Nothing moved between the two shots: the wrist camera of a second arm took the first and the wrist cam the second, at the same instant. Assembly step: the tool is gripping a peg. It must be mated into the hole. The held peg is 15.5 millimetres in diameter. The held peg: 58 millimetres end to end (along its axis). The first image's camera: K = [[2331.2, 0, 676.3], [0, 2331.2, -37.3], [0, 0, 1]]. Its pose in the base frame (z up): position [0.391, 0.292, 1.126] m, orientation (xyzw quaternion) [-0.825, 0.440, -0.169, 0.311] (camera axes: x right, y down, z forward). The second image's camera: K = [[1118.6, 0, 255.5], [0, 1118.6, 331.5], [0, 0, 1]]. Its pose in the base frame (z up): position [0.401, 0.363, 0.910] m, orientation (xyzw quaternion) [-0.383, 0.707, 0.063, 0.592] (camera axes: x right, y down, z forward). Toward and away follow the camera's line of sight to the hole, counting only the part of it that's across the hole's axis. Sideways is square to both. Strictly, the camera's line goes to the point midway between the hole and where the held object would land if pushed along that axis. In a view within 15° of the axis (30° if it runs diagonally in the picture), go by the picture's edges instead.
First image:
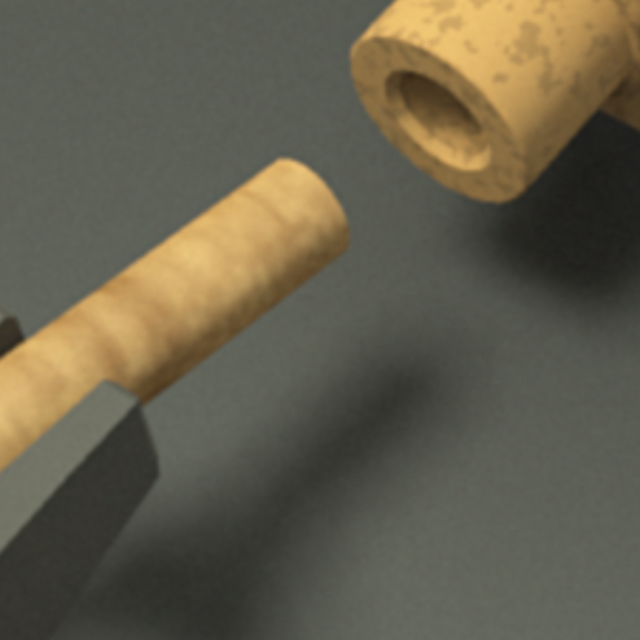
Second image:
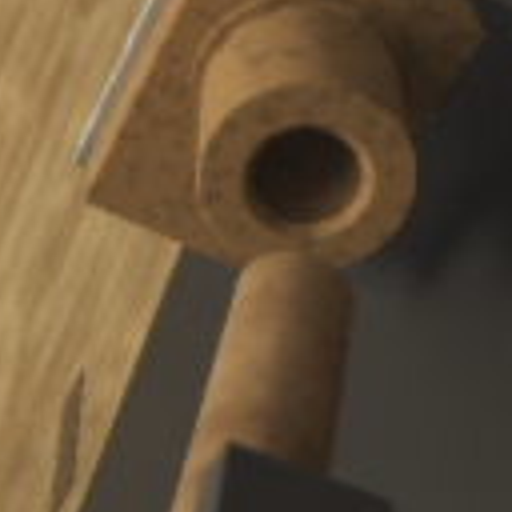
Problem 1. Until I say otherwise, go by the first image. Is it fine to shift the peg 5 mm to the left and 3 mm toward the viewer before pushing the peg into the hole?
No. That move goes the wrong way. Tilt the peg's rear end 9° to the right and 4° away from the viewer, pivoting on its tip. Shift the peg 5 mm to the right and 3 mm toward the viewer. Then guide it straight in.
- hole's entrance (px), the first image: (437, 120)
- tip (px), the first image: (309, 207)
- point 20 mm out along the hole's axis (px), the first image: (347, 217)
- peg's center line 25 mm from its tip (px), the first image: (169, 311)
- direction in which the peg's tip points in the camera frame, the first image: [0.64, -0.48, 0.61]
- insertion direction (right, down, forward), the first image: [0.56, -0.62, 0.55]
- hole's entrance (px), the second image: (307, 183)
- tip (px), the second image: (295, 300)
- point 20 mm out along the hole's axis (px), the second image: (314, 263)
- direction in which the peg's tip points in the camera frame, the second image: [0.16, -0.63, 0.76]
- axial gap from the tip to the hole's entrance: 22 mm
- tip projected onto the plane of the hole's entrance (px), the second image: (290, 211)
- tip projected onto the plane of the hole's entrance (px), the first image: (407, 104)
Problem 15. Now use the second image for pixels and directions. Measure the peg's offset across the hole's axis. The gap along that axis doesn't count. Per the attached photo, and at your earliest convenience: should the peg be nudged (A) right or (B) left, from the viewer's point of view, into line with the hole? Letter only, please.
A
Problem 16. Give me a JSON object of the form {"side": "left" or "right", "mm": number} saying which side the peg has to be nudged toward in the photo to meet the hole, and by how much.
{"side": "right", "mm": 3}
